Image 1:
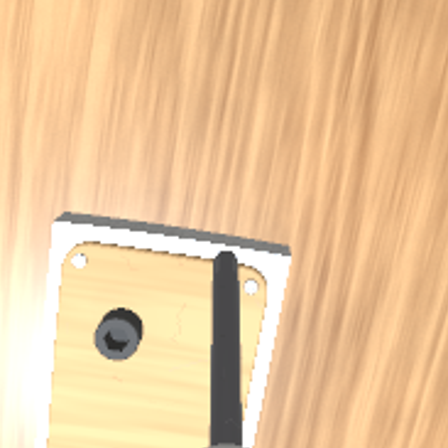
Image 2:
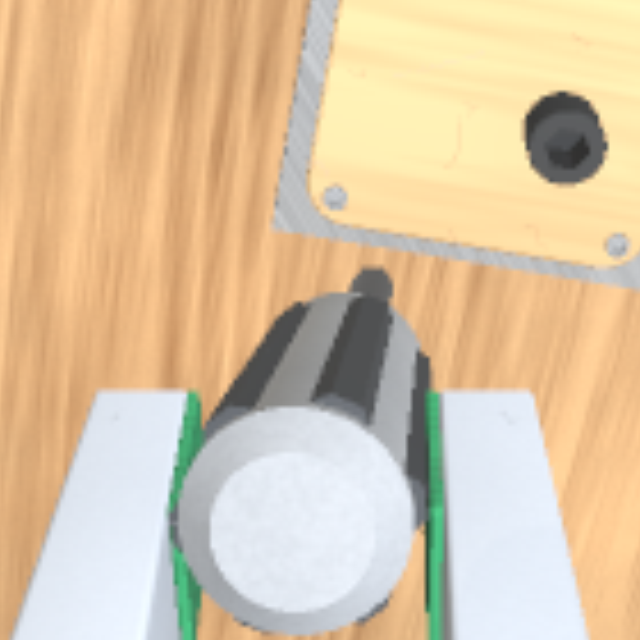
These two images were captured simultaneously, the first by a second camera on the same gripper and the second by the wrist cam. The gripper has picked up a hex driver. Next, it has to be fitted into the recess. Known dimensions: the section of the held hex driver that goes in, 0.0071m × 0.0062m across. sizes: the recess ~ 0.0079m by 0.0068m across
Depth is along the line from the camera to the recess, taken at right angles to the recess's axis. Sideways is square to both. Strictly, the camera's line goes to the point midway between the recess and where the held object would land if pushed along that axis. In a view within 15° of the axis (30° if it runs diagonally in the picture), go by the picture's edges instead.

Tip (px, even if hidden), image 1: [225, 259]
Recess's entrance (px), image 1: [116, 339]
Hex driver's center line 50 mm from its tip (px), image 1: [225, 378]
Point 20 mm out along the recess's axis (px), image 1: [104, 364]
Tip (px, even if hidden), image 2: [373, 284]
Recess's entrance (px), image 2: [567, 149]
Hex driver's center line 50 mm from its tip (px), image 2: [358, 330]
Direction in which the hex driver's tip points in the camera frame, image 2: [0.03, -0.17, 0.98]
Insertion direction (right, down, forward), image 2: [-0.01, -0.49, 0.87]
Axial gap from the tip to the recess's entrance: 2.3 mm
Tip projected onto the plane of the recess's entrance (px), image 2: [373, 278]
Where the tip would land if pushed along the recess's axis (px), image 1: [226, 257]
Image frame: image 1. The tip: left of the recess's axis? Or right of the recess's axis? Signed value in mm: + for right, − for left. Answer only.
20.6
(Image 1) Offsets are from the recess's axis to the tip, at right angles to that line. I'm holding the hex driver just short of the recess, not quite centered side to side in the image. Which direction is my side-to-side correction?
Leftward.
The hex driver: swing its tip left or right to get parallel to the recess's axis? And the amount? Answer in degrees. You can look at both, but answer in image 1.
Right, 10 degrees
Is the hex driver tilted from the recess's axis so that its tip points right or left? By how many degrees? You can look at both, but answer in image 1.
Left, 10 degrees
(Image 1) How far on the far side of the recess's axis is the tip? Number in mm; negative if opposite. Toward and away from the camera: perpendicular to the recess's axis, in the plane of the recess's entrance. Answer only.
-34.4
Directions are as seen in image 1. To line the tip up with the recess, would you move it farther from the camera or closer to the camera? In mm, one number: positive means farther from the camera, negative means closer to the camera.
34.4
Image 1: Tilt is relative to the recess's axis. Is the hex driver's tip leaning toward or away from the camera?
It's leaning toward the camera.
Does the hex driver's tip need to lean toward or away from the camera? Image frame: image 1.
It needs to lean away from the camera.
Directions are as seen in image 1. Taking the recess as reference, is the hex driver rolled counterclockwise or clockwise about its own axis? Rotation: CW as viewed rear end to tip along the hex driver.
Counterclockwise
